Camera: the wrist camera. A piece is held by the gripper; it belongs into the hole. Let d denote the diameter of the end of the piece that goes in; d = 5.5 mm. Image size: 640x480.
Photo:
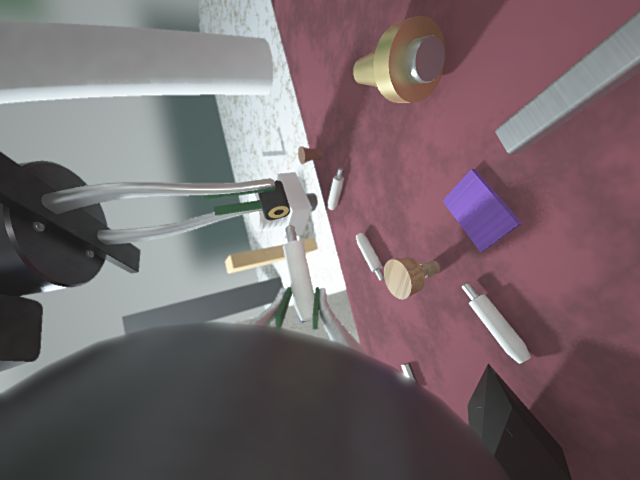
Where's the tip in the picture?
[289, 226]
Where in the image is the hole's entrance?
[278, 212]
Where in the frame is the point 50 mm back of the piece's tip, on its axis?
[308, 318]
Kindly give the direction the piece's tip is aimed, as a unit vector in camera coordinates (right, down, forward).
[-0.22, -0.89, 0.40]
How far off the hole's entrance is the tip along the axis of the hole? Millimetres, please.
10.2 mm
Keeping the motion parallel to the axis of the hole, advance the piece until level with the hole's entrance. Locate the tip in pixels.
[284, 211]
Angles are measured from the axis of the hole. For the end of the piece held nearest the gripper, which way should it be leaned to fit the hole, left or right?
right
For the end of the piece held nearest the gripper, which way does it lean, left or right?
left
